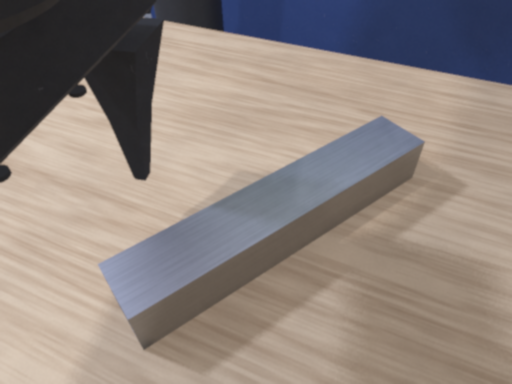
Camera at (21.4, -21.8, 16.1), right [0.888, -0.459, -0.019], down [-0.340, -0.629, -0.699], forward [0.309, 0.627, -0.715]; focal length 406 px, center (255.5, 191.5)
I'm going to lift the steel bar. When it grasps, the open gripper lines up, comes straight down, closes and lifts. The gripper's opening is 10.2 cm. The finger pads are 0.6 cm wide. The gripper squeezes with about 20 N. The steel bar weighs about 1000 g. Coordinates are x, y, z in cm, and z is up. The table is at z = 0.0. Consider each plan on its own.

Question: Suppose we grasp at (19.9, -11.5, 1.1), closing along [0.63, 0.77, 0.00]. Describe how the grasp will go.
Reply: It slips out as the fingers close.

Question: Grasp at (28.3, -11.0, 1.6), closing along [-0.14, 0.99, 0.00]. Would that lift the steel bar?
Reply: Yes.

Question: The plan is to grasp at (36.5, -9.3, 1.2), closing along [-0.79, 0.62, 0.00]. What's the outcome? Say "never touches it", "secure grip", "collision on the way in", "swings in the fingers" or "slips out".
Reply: slips out
